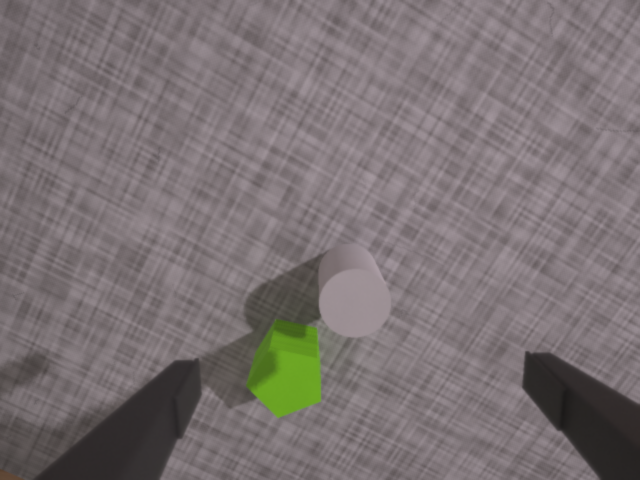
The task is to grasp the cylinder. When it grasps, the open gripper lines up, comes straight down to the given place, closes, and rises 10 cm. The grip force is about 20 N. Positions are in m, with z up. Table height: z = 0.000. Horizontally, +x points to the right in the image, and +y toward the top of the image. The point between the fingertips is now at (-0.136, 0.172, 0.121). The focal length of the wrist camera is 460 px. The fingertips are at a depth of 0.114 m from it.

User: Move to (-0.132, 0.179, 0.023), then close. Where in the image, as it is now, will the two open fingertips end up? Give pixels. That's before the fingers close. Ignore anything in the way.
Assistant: (260, 254) and (437, 250)

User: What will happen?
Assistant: It slips out as the fingers close.
